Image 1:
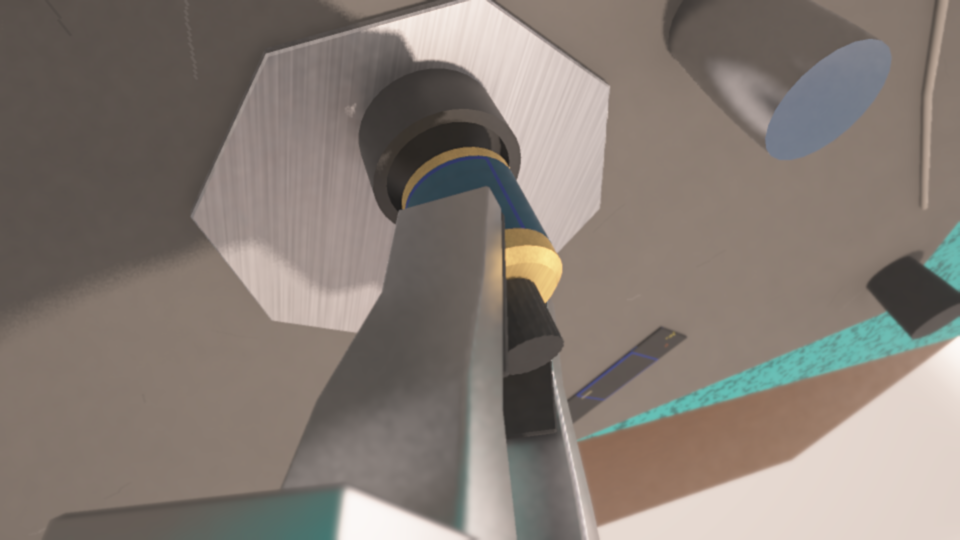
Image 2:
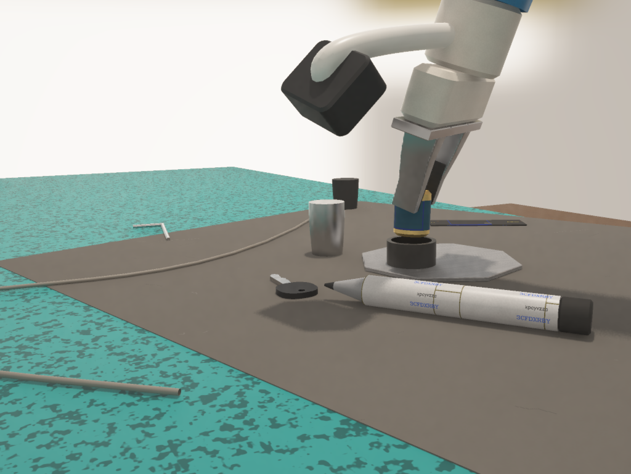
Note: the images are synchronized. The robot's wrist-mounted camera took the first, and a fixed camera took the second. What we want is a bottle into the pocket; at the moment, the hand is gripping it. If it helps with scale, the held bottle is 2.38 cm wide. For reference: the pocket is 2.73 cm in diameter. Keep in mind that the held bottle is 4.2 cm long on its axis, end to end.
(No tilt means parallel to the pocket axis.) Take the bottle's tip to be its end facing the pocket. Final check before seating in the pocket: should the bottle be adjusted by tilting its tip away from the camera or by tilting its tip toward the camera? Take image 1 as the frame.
It should be adjusted by tilting its tip 3° away from the camera.

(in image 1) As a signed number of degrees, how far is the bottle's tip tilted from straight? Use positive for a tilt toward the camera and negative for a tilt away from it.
+3°
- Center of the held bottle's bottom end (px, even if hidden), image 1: x=454, y=187
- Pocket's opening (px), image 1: x=449, y=177
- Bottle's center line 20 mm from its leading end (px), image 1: x=486, y=257
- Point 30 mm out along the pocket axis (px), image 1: x=498, y=279
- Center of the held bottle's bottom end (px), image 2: x=411, y=235
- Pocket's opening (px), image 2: x=411, y=239
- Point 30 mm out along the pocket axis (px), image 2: x=411, y=195
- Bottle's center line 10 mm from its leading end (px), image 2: x=411, y=220
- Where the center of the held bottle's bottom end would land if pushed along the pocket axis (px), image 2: x=411, y=239
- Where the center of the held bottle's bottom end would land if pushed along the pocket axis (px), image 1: x=450, y=177

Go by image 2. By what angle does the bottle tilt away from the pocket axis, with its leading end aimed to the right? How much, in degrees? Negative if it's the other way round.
-2

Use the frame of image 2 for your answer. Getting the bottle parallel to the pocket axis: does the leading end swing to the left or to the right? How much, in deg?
Right, 2°

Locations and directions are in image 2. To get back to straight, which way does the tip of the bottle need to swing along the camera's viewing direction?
Away from the camera
